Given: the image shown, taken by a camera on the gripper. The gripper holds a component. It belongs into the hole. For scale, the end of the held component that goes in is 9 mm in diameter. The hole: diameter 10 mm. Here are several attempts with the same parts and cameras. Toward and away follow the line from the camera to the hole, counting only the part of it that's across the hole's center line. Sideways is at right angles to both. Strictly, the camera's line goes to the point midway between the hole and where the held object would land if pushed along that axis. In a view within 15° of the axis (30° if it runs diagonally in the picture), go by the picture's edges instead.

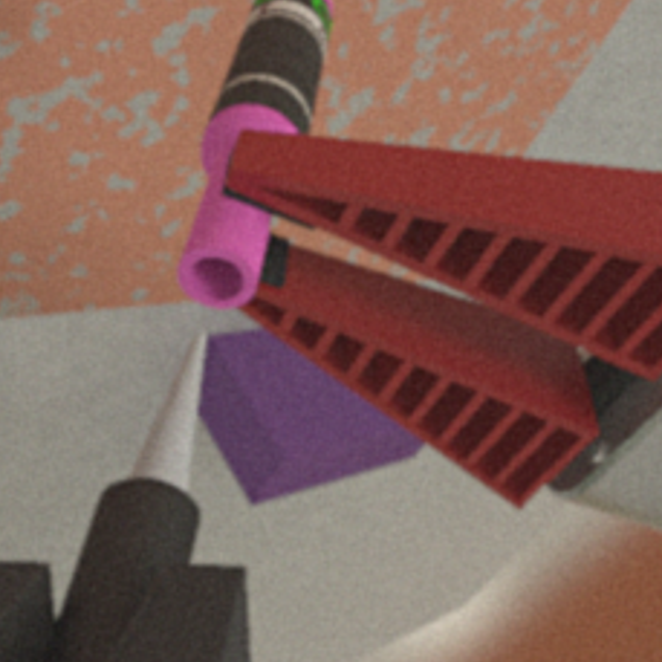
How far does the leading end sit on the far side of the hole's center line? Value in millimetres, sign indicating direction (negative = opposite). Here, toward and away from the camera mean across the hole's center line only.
0.0

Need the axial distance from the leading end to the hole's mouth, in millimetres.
15.1 mm

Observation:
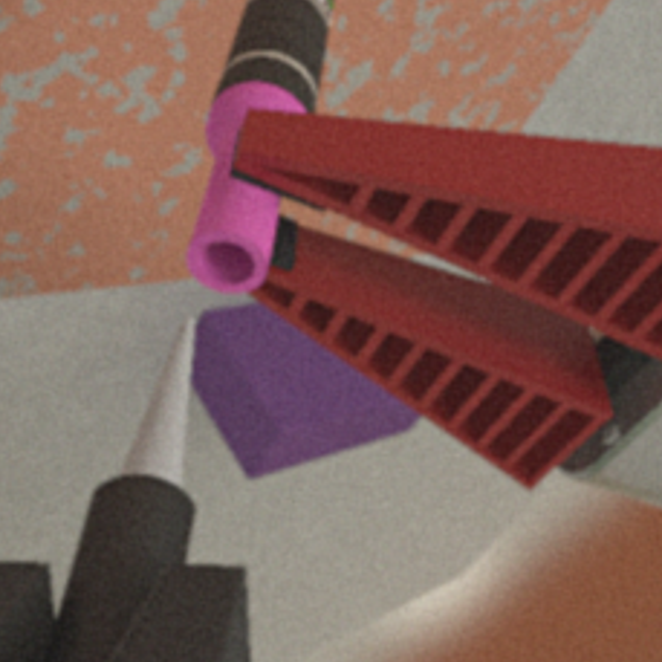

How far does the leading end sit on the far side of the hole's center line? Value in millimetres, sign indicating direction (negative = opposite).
1.7

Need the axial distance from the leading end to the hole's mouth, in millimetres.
14.2 mm

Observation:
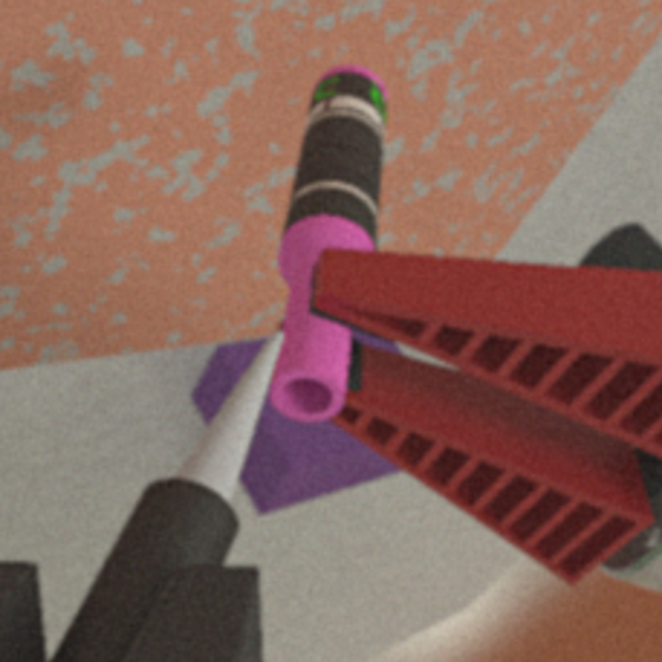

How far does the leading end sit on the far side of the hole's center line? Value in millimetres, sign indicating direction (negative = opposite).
-24.0

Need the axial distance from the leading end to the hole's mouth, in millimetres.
10.0 mm

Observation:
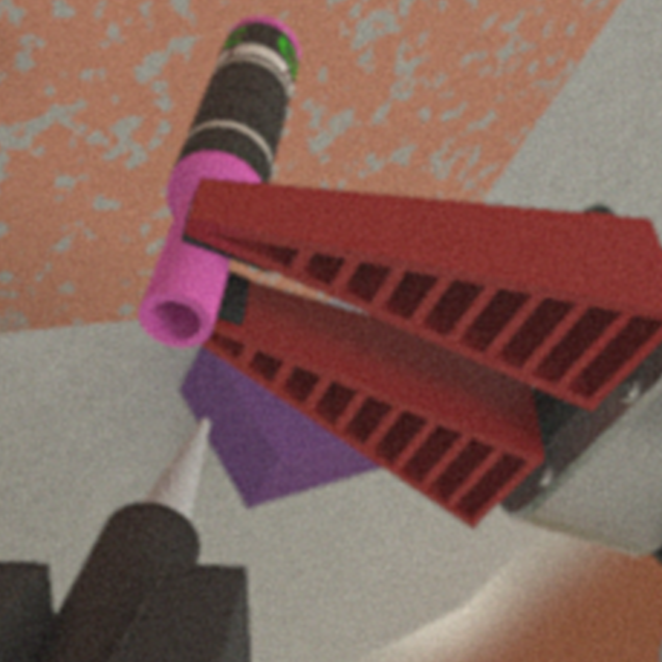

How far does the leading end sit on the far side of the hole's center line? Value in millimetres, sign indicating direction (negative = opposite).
1.4

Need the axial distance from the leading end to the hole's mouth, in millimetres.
21.8 mm

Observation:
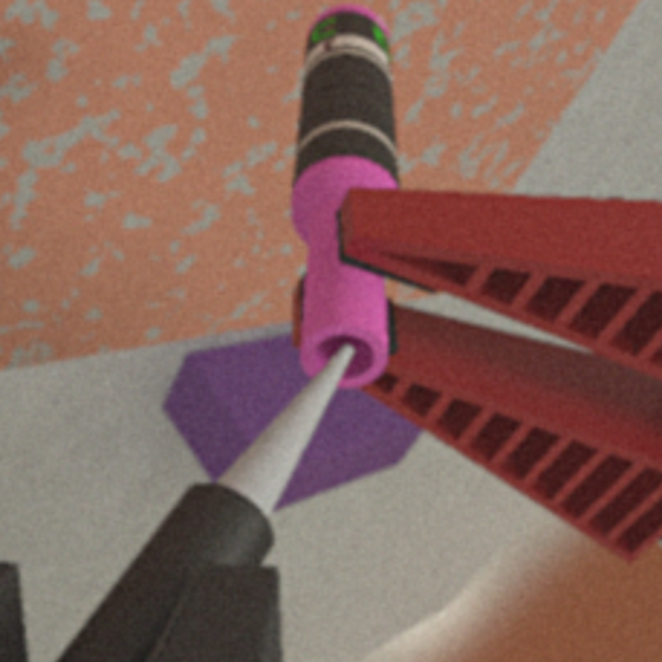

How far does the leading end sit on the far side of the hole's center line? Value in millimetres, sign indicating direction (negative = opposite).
-2.3

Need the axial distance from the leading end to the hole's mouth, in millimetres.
0.6 mm

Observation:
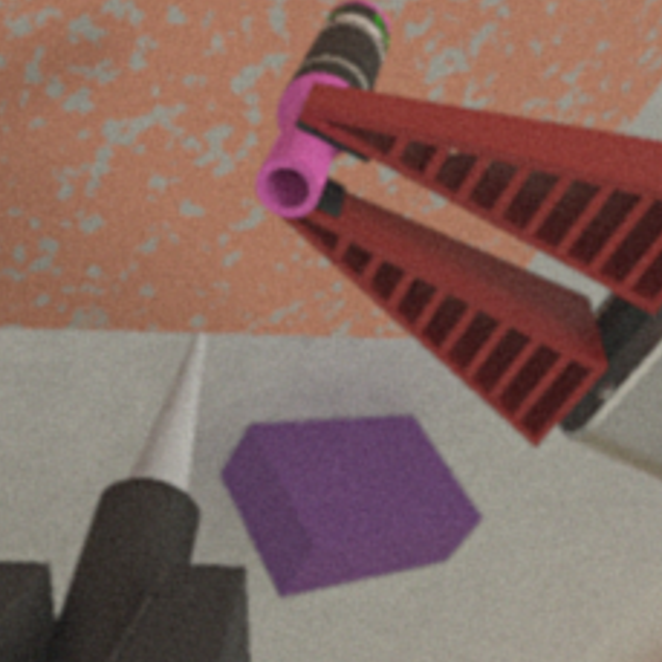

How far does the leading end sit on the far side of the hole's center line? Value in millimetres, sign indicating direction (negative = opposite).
1.6

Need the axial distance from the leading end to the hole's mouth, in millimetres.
57.5 mm

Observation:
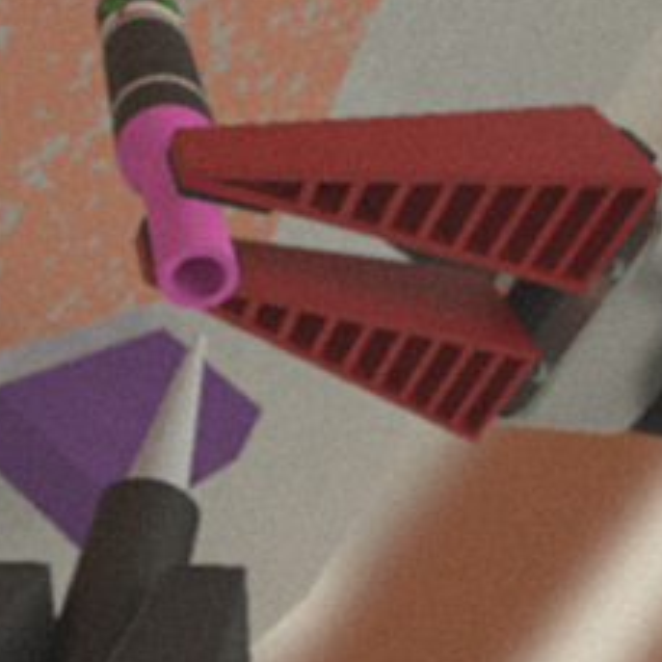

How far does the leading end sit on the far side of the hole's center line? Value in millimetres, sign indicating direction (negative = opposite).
0.3

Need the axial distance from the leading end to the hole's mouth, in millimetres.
14.7 mm

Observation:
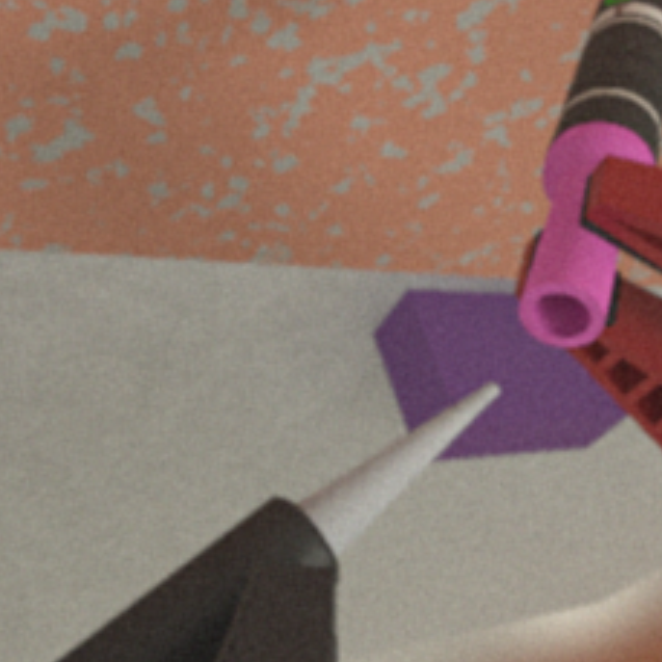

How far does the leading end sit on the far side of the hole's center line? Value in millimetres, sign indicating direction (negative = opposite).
-5.1

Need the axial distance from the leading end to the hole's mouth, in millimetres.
24.4 mm
